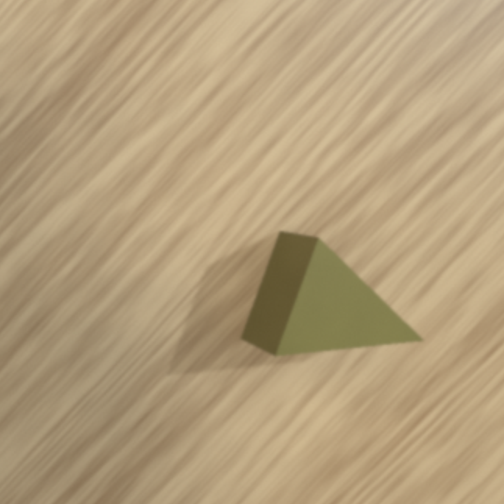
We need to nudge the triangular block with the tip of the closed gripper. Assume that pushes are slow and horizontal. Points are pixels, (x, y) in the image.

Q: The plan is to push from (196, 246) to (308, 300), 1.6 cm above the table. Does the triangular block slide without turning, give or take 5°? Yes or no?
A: Yes
